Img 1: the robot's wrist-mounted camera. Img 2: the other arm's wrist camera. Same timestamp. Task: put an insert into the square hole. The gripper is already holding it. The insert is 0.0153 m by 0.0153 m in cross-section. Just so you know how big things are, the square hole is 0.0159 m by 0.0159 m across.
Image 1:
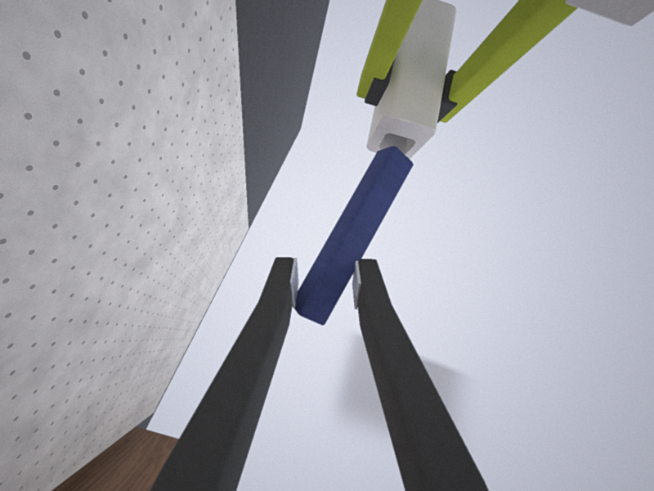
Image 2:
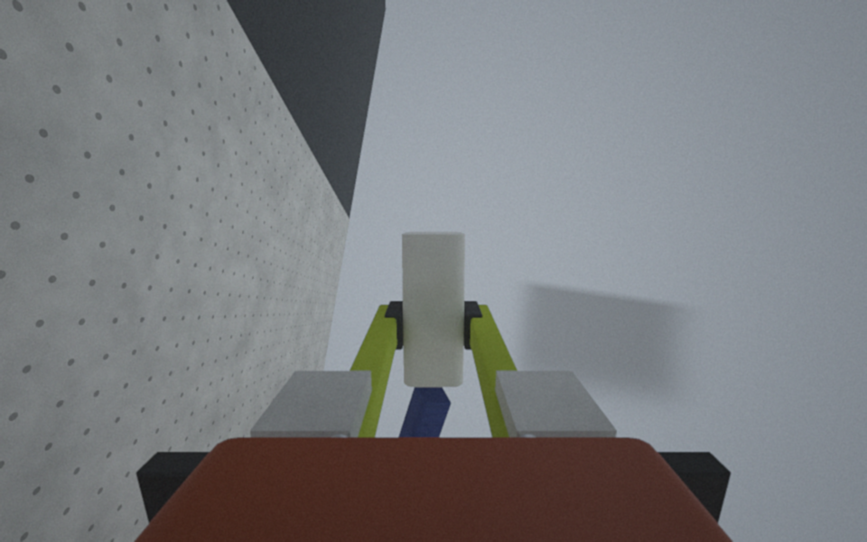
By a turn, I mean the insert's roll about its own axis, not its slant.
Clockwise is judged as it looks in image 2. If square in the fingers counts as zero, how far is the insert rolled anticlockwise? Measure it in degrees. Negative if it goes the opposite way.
27
